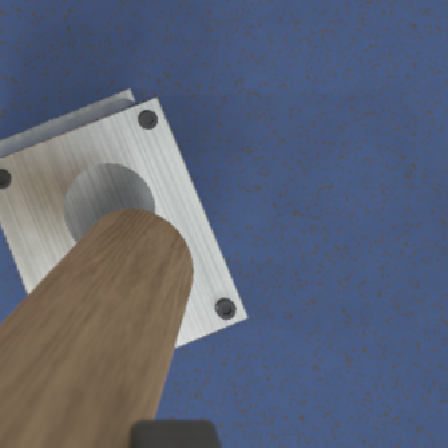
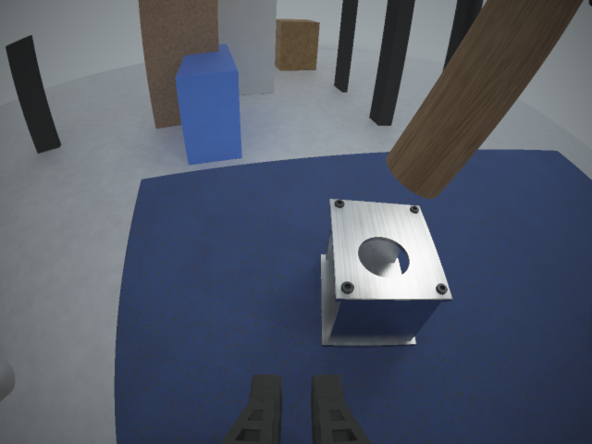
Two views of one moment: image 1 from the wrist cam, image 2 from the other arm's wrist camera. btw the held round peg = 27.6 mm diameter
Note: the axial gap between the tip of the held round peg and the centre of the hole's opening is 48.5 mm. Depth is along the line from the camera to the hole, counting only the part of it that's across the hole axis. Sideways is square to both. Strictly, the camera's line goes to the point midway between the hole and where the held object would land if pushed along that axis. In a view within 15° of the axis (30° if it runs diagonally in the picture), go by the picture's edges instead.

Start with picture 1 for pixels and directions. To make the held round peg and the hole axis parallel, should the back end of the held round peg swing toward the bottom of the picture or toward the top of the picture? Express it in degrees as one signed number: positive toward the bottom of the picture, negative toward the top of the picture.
0

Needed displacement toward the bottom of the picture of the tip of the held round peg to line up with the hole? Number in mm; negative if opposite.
-4.0

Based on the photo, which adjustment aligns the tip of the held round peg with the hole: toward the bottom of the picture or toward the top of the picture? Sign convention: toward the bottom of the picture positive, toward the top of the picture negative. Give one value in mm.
-4.0

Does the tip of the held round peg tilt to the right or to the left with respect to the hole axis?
Right

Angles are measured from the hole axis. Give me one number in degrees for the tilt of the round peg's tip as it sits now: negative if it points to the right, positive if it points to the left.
-18°
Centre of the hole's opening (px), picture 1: (109, 210)
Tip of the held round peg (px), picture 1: (135, 266)
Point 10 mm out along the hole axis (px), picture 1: (114, 217)
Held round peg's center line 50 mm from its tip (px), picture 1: (95, 336)
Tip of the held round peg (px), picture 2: (413, 174)
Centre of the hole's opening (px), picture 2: (384, 256)
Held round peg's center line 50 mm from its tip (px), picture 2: (483, 78)
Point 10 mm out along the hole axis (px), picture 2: (389, 242)
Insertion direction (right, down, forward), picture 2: [-0.05, 0.73, 0.68]
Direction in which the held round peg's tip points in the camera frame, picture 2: [-0.33, 0.61, 0.72]
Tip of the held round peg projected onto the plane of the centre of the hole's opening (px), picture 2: (386, 251)
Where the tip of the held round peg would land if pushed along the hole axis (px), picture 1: (109, 223)

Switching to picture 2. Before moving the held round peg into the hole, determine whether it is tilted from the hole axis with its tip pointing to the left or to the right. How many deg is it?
Left, 18°
